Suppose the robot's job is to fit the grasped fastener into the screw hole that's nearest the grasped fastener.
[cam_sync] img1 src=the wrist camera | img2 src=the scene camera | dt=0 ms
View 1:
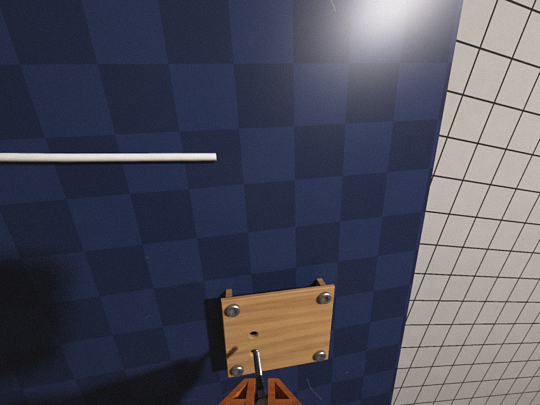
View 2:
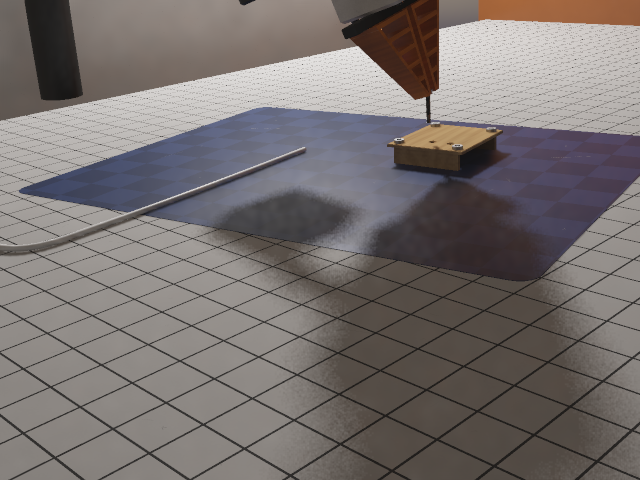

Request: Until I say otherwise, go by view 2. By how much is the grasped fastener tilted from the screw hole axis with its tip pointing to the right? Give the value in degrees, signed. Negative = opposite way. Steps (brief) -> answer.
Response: Tip at [428, 122]
10 mm back along its center line: [428, 106]
If it were straight, that would be at [428, 106]
The difference has a component of 0.1 px to the left
At about 1.66 px/mm, that's 0.1 / 1.66 = 0.1 mm
Its rear end leans asin(0.1 / 10) = 1° that way, so its tip points to the right
So: 1
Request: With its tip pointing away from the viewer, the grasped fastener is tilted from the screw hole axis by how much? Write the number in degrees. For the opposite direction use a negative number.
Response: 0
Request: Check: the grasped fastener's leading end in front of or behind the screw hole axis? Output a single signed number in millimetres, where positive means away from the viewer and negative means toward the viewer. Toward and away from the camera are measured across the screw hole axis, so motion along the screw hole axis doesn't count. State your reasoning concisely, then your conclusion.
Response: View 2: tip at [428, 122], screw hole at [432, 141]
View 1: tip at [256, 352], screw hole at [253, 335]
Let g be the gap along the axis, d the offset away from view 2's camera, and s the offset to the right in view 2
s ≈ -2.4 mm
In view 2 it looks 11.7 mm out along the axis: 0.97 g + 0.25 d = 11.7
In view 1 it looks 0.2 mm across the axis (right is positive): 0.9 d + 0.43 s = 0.2
Solving: g = 11.7 mm, d = 1.4 mm
So: 1.4
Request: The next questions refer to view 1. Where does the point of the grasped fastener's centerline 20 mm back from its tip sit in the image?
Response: [262, 400]
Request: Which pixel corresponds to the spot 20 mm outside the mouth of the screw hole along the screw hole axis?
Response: [258, 374]
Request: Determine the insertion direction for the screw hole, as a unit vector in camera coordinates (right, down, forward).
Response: [-0.17, -0.30, 0.94]
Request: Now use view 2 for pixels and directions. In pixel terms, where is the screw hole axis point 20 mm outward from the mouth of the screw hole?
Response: [432, 109]
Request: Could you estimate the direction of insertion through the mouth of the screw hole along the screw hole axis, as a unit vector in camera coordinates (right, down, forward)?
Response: [0.06, 0.93, 0.36]
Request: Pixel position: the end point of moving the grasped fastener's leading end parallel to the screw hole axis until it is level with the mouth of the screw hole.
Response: [428, 141]
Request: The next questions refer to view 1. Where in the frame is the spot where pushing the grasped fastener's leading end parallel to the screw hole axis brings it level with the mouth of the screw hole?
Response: [253, 331]
